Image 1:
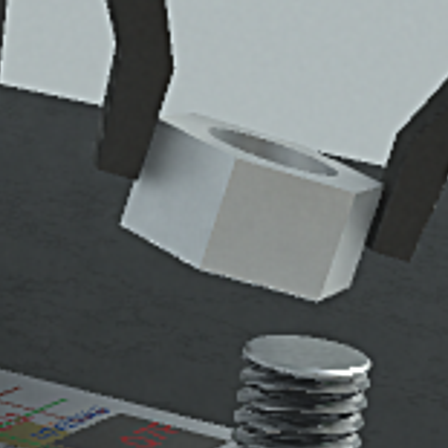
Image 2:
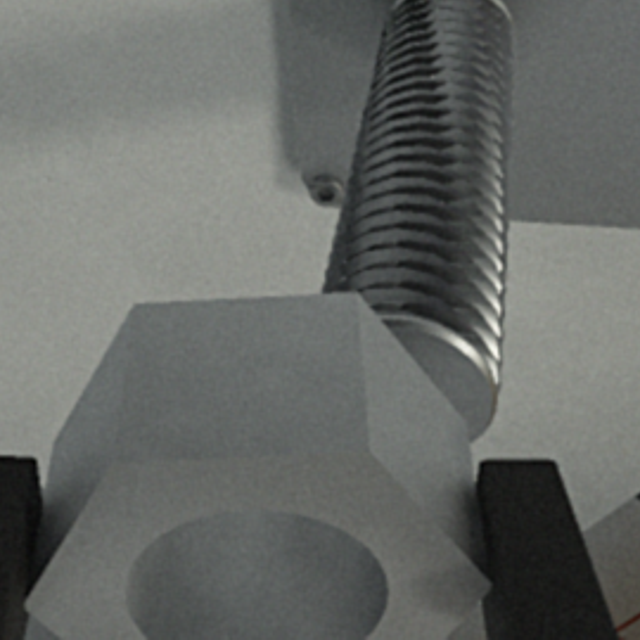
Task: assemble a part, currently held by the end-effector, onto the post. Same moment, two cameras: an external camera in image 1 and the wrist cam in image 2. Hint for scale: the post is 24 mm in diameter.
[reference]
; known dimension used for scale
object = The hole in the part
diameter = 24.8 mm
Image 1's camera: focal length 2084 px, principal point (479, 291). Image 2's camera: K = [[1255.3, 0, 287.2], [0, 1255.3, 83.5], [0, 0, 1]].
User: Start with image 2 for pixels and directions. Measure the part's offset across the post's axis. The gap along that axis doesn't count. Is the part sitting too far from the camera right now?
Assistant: No
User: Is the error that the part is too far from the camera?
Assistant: No
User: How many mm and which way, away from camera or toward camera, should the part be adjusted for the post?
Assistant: 6 mm away from the camera.
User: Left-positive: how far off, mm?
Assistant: 15 mm
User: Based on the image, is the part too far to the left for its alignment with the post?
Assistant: Yes
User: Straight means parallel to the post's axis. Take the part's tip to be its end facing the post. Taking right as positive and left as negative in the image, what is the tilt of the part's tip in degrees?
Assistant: -11°
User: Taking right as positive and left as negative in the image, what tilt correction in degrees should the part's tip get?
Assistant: 11°
